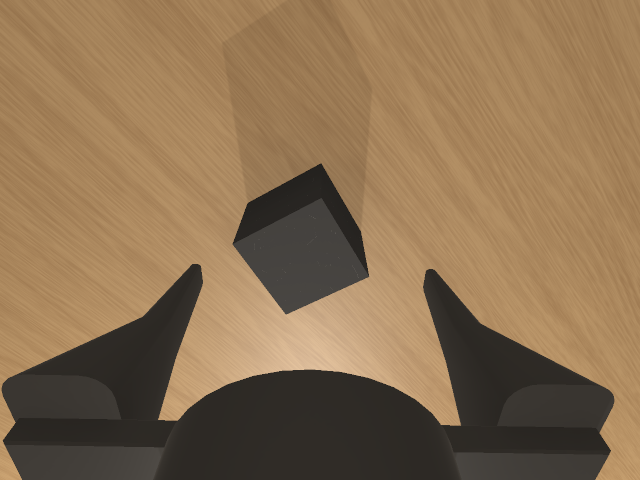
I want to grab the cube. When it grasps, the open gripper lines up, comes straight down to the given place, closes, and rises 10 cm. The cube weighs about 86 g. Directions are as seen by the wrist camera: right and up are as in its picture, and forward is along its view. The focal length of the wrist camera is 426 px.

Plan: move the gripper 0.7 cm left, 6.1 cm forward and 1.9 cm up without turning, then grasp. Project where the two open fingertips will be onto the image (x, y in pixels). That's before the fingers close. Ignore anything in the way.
[222, 225] and [379, 229]

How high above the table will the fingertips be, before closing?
2.8 cm

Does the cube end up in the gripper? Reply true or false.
true
